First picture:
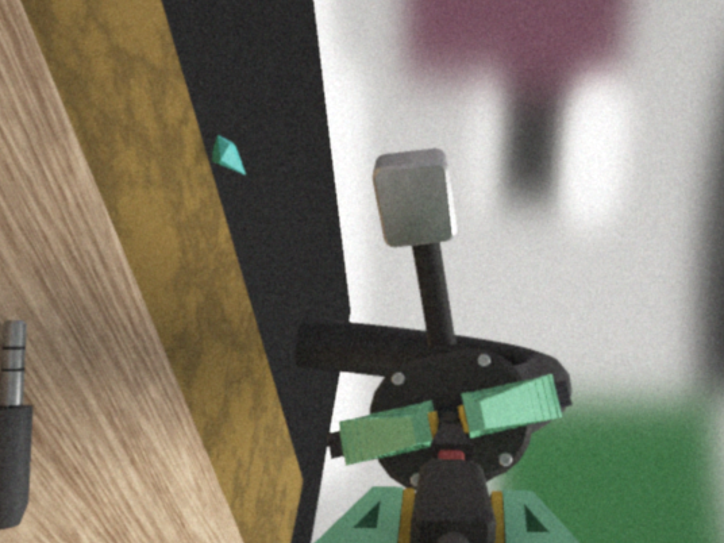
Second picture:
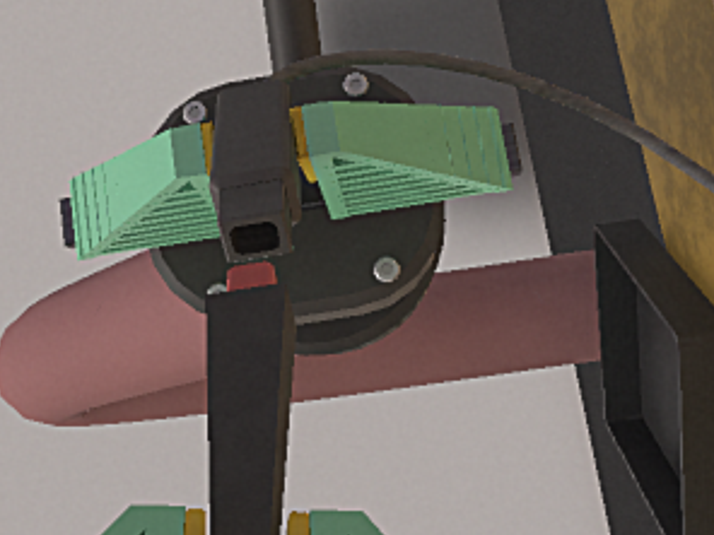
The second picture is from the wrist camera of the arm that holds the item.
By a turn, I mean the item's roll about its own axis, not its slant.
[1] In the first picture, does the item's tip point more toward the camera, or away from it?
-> Toward
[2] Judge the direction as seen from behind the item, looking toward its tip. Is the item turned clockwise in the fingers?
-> No
